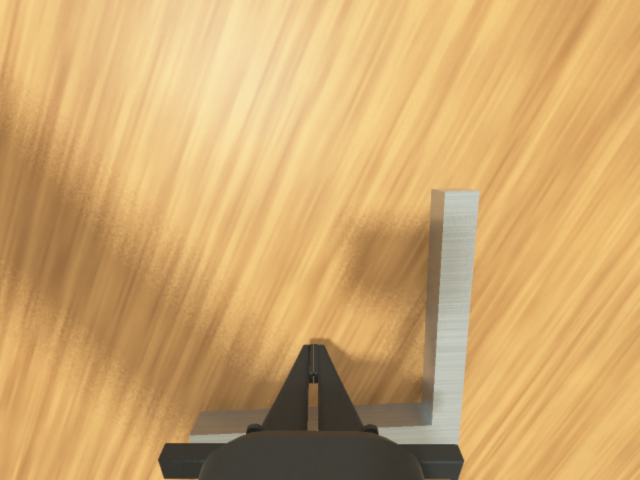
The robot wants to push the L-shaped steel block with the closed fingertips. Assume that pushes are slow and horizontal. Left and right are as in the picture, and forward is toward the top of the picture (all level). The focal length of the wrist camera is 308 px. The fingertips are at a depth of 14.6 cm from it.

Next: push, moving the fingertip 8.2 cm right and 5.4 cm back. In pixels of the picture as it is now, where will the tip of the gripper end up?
(472, 440)

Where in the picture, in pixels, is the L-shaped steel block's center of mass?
(378, 377)

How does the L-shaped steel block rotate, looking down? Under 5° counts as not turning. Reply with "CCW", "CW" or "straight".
straight
